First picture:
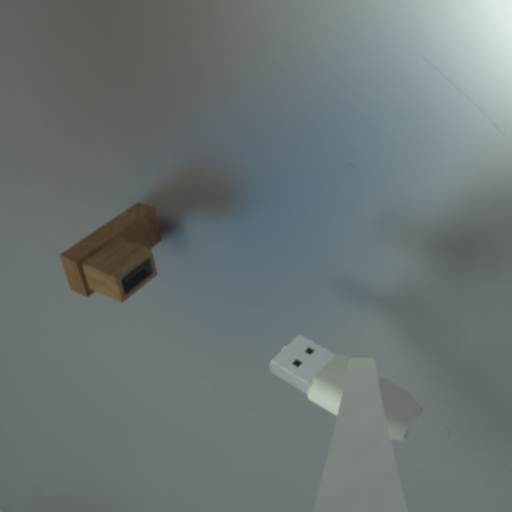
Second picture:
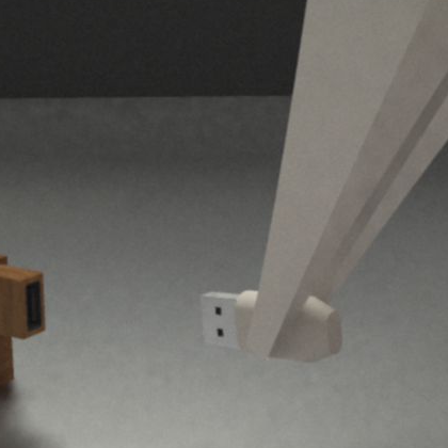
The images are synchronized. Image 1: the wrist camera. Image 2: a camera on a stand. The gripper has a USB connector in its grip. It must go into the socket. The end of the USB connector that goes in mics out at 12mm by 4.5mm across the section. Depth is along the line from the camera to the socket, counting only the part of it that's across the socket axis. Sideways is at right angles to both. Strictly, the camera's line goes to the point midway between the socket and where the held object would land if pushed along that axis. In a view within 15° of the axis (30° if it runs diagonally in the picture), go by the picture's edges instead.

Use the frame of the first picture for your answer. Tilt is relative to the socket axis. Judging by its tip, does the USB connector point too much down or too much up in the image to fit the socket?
up
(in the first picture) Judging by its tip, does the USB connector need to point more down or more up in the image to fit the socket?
down
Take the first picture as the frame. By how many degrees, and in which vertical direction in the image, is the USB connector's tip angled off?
11° up
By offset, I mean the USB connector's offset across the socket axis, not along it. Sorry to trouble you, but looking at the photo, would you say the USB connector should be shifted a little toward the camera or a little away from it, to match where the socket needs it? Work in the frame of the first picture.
away
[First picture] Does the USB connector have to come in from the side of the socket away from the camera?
No
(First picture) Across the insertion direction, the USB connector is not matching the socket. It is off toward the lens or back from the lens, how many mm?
Toward the lens, 4.3 mm.
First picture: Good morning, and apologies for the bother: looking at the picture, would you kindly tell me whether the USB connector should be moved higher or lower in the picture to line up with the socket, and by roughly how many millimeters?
Higher, by 5.8 mm
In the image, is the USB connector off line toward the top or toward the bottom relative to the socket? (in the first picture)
Toward the bottom
